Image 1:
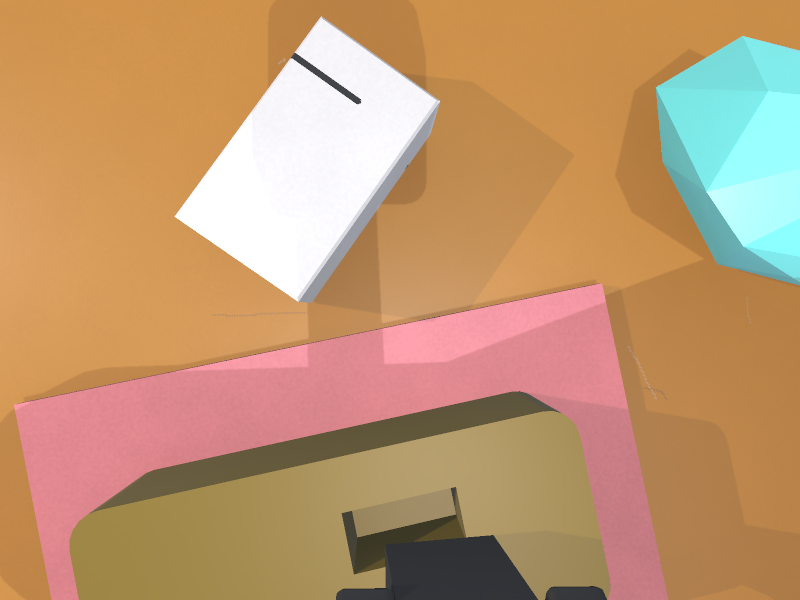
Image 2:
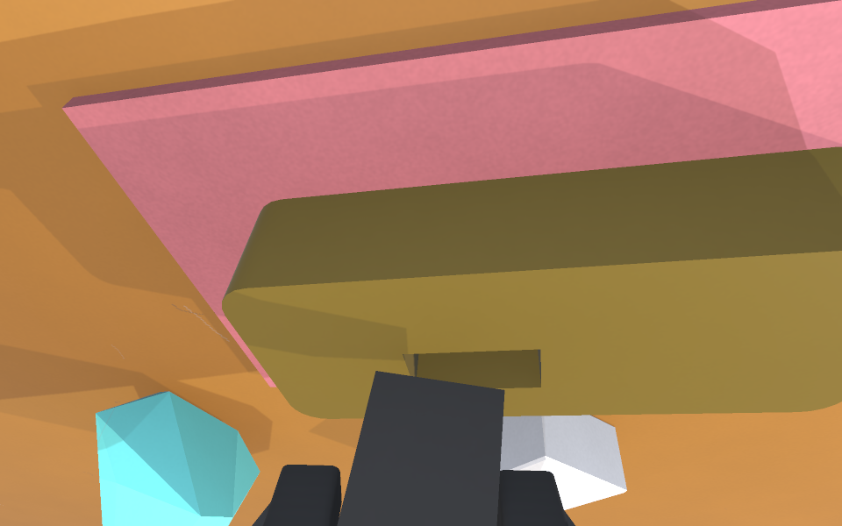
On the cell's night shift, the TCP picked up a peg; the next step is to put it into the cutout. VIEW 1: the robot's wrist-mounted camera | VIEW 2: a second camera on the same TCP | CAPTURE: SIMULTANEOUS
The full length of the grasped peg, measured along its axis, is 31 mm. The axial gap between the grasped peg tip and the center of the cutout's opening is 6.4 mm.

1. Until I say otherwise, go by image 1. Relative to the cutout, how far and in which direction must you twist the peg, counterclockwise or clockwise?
Twist it 11° counterclockwise.
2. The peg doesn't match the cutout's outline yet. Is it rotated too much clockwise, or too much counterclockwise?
It's rotated too much clockwise.
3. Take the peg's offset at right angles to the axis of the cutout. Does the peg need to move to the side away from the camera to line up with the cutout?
No
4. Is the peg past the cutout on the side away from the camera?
Yes
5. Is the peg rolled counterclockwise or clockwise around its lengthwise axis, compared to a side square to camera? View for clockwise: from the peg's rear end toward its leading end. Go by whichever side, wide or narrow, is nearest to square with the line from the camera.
Clockwise
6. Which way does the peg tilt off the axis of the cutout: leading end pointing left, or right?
Left
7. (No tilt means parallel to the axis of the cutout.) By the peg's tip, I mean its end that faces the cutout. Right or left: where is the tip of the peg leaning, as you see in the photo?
left
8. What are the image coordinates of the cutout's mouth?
[405, 530]
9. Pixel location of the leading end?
[440, 565]
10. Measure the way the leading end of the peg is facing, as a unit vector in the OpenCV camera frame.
[-0.14, 0.04, 0.99]
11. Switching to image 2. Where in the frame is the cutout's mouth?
[473, 371]
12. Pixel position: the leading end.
[438, 394]
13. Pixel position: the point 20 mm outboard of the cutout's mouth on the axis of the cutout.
[473, 497]
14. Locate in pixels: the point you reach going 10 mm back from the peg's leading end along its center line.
[428, 459]
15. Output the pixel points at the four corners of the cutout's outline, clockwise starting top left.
[402, 354], [540, 349], [541, 387], [415, 390]
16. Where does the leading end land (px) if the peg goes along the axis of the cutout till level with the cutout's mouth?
[440, 358]
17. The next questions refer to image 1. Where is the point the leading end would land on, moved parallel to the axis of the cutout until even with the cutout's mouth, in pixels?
[435, 545]
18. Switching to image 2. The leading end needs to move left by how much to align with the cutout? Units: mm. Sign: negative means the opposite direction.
-5.5
